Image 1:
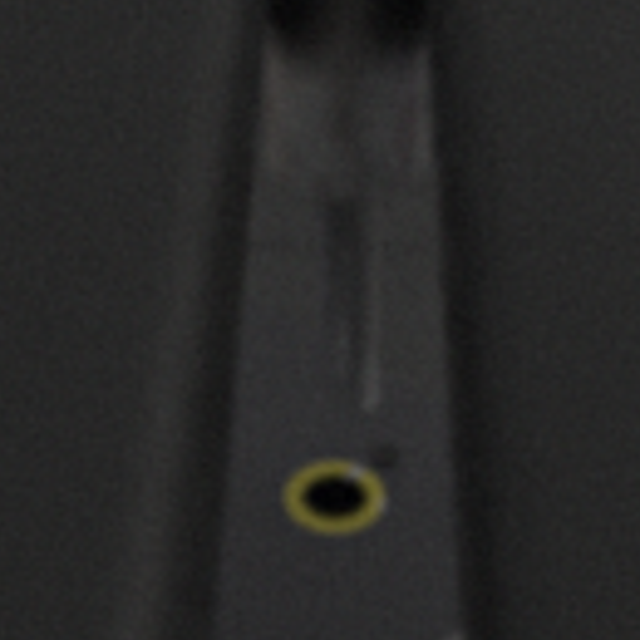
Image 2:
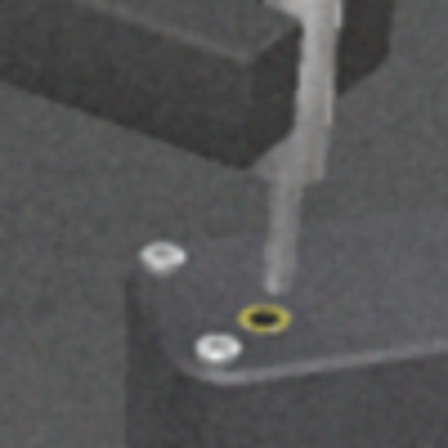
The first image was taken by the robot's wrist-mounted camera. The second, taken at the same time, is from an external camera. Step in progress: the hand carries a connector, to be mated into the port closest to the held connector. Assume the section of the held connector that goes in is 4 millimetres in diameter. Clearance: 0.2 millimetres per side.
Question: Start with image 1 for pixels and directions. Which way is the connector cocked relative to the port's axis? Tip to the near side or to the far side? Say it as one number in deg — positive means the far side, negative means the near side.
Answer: -3
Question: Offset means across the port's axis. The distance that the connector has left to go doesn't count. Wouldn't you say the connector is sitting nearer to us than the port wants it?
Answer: No
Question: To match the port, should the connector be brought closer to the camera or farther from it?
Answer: Closer
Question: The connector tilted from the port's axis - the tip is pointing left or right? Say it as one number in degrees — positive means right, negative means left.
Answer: 1
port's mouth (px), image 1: (334, 497)
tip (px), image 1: (348, 405)
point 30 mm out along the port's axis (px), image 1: (342, 94)
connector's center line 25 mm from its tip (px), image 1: (347, 56)
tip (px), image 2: (277, 289)
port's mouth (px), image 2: (264, 318)
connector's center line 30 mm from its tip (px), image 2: (295, 81)
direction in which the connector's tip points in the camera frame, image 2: [-0.09, 0.79, 0.61]
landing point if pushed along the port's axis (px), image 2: (276, 326)
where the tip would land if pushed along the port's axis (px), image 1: (346, 473)
